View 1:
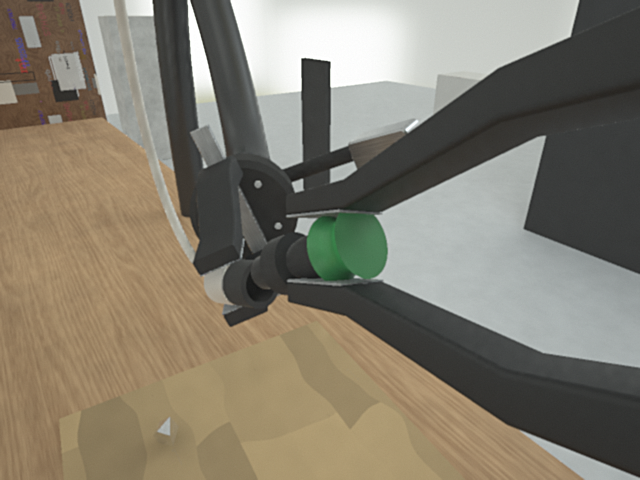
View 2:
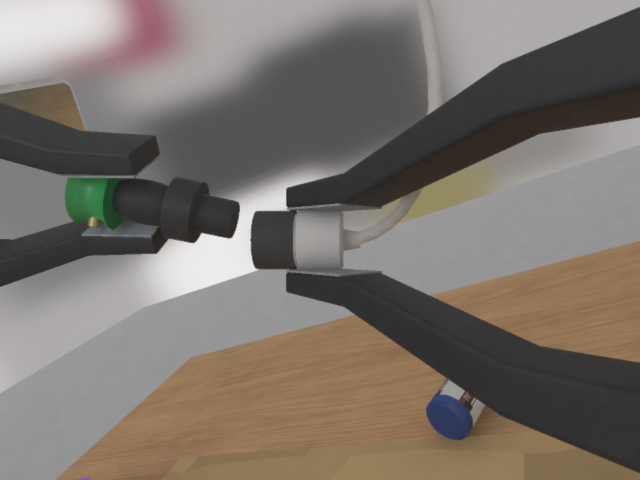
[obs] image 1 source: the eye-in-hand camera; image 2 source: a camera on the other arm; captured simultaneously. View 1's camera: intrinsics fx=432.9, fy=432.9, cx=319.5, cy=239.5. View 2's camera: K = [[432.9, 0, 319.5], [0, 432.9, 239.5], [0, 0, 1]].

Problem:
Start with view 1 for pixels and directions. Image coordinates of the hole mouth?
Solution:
[261, 284]
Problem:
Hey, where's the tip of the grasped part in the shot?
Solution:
[264, 272]
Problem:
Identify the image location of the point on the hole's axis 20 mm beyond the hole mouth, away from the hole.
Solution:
[291, 286]
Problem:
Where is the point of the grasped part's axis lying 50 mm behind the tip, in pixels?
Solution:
[348, 245]
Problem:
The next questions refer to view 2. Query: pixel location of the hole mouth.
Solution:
[257, 240]
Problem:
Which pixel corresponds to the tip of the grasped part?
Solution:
[234, 220]
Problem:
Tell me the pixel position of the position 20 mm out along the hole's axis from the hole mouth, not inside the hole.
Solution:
[204, 240]
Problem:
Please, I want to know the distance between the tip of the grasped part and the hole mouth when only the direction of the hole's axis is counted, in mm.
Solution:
8.6 mm
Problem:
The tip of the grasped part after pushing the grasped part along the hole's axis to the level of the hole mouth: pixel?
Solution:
[257, 220]
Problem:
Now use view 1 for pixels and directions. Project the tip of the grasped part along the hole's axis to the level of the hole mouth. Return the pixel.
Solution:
[252, 271]
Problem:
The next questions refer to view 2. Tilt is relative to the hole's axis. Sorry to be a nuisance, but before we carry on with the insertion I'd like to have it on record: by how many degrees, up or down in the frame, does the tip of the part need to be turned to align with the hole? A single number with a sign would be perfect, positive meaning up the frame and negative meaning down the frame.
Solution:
+12°
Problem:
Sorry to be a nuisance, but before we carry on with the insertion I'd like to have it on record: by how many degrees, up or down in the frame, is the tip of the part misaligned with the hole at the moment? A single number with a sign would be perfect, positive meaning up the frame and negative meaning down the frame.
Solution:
-12°
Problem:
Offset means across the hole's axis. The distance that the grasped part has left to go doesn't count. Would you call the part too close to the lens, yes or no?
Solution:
No
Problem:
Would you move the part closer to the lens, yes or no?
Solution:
Yes
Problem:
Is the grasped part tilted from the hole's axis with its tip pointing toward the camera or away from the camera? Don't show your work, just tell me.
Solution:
Away
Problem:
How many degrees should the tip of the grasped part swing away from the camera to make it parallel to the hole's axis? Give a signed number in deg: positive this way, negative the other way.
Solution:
-4
